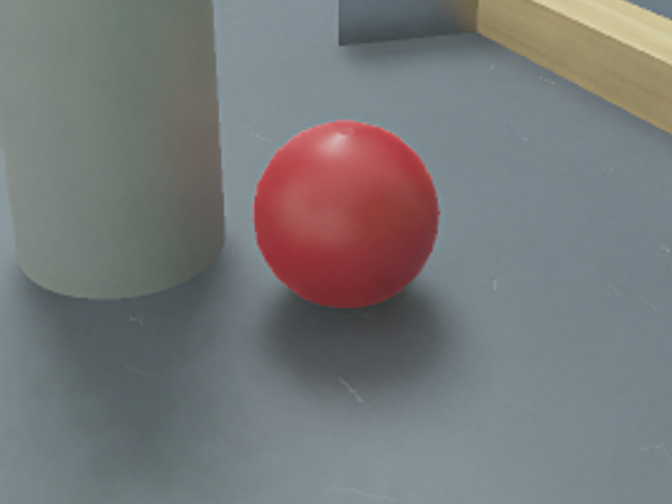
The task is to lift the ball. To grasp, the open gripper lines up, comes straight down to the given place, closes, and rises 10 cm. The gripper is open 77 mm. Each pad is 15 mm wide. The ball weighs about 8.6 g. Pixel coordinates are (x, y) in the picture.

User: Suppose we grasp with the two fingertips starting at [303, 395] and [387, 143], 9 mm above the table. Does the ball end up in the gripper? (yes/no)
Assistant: yes
